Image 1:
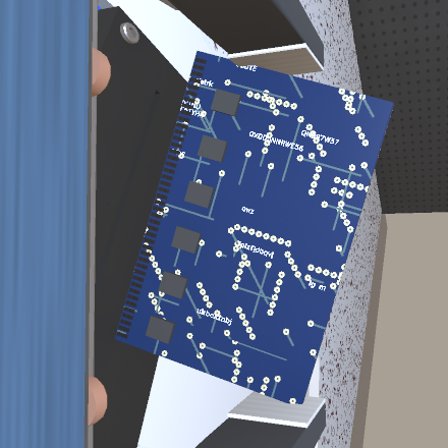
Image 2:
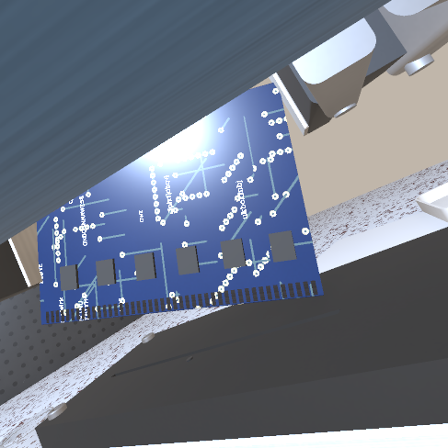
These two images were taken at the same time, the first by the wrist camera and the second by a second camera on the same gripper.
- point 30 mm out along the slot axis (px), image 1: [204, 204]
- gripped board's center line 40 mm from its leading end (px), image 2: [150, 180]
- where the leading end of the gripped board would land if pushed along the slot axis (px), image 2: [188, 357]
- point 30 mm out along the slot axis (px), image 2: [152, 258]
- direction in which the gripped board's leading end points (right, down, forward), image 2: [0.16, 0.97, -0.19]
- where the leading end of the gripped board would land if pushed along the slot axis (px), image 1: [118, 198]
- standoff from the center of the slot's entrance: 14 mm
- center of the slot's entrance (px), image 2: [197, 351]
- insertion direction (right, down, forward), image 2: [0.47, 0.87, -0.16]
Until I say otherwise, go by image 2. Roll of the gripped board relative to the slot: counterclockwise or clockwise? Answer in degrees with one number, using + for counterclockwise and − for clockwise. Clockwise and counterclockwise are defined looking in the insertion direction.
20
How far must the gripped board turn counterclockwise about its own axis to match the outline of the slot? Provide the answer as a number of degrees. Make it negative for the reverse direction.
-20
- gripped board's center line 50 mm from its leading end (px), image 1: [310, 245]
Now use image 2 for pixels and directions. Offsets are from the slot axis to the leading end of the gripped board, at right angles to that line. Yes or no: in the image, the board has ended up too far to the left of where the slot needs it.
Yes
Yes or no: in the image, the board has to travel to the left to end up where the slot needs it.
No
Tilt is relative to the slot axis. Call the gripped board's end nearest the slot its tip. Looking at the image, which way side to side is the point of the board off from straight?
Left
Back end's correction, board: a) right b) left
b
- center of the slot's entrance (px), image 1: [120, 207]
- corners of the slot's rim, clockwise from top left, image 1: [154, 94], [158, 97], [77, 355], [70, 354]
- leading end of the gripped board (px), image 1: [156, 196]
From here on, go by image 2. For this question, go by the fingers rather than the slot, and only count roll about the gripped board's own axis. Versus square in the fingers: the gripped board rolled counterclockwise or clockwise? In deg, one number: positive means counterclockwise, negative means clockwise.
1
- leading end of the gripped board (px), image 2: [166, 311]
